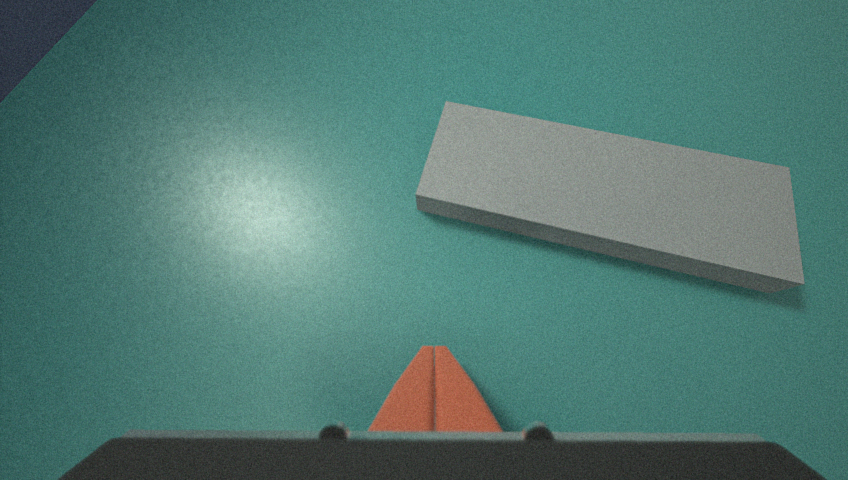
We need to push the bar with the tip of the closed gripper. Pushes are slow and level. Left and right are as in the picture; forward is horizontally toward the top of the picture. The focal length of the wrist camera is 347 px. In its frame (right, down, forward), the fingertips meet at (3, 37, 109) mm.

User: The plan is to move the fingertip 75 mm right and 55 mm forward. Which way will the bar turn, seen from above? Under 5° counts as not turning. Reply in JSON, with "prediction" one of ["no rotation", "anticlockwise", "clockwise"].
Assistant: {"prediction": "anticlockwise"}

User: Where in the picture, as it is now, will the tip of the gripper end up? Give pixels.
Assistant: (636, 198)

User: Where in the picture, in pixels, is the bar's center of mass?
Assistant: (595, 189)

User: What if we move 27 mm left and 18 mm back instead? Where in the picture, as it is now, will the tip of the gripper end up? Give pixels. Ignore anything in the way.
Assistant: (343, 421)

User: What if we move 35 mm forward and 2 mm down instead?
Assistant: (433, 254)
